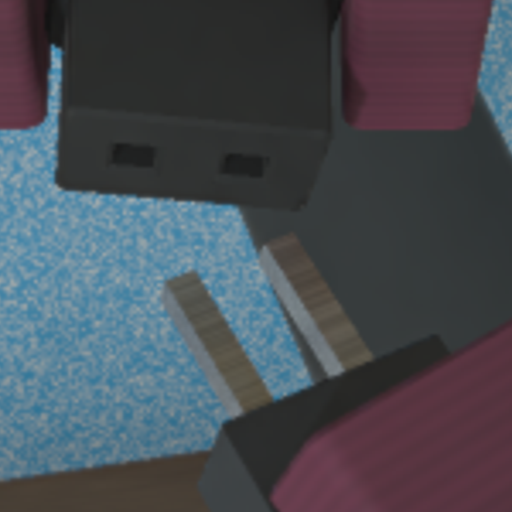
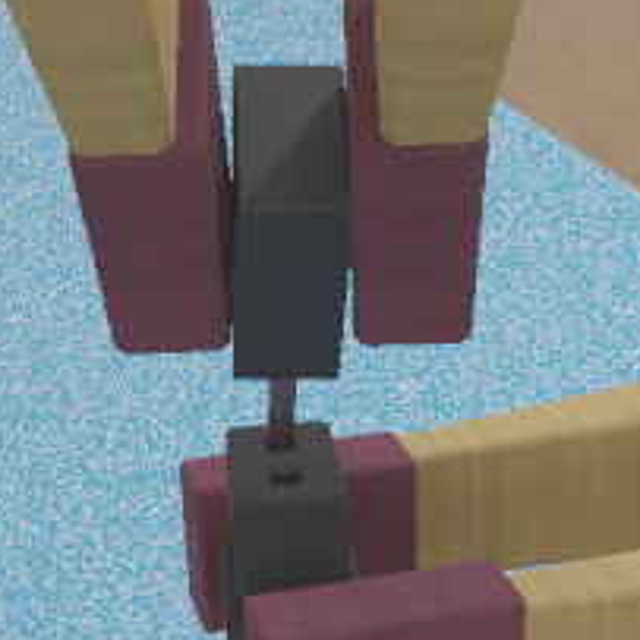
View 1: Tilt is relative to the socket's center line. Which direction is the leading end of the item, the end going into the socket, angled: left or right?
left
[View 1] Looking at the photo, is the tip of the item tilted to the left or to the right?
To the left.
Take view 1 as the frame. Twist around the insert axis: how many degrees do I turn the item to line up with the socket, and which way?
3°, counterclockwise
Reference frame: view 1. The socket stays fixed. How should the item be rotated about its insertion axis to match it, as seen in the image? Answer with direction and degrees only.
counterclockwise 3 degrees
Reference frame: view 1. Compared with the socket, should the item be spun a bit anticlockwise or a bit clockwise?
anticlockwise
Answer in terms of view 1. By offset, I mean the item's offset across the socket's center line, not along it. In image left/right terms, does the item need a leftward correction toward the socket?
Yes
